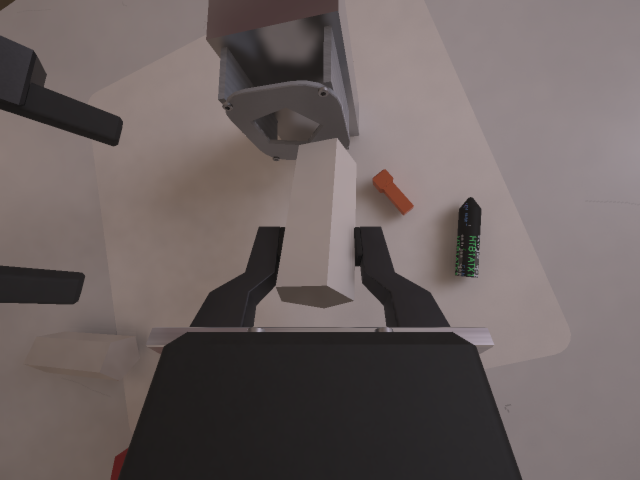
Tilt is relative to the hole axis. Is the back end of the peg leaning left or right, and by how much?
Left, 5°

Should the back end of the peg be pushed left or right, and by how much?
Right, 5°

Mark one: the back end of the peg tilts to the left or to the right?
left

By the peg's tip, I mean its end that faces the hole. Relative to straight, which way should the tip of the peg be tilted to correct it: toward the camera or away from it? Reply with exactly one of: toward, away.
toward

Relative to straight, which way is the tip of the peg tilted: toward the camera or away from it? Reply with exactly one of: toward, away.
away

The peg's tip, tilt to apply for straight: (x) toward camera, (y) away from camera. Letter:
x

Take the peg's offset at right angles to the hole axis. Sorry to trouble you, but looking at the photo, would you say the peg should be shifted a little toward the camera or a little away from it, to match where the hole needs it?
toward

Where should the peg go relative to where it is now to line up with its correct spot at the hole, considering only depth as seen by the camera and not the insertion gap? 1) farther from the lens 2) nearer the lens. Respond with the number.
2

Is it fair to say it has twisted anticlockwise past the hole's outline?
No

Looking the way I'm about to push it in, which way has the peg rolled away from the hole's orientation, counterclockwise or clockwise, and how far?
Clockwise, 13°.

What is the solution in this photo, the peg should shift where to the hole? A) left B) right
A

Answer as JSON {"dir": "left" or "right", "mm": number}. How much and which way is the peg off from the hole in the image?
{"dir": "right", "mm": 19.2}
